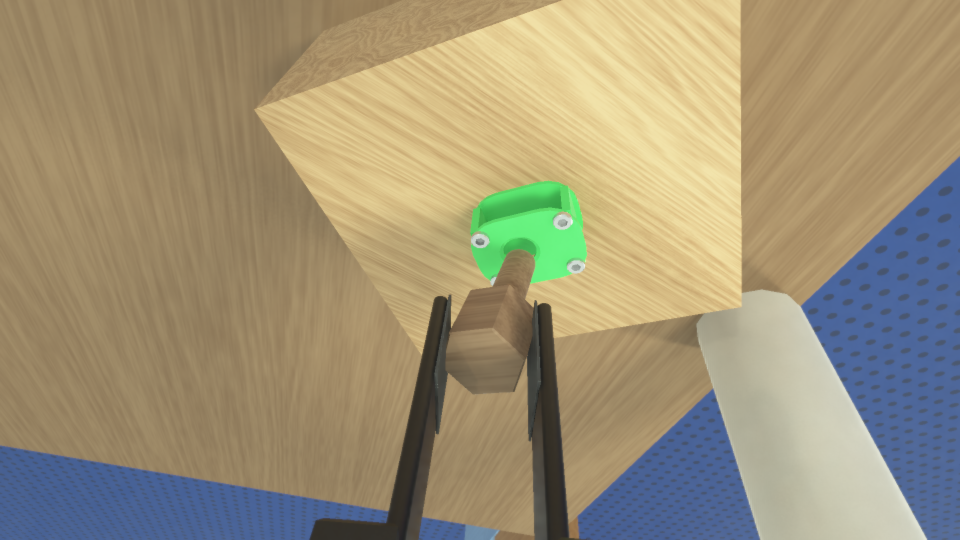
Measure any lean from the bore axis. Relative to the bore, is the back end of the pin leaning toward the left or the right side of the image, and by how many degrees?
Toward the left side, 10 degrees
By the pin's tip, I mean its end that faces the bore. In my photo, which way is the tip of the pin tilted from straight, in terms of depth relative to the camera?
Away from the camera
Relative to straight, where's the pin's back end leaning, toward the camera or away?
It's leaning toward the camera.
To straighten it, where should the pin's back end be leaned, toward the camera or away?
It should be leaned away from the camera.
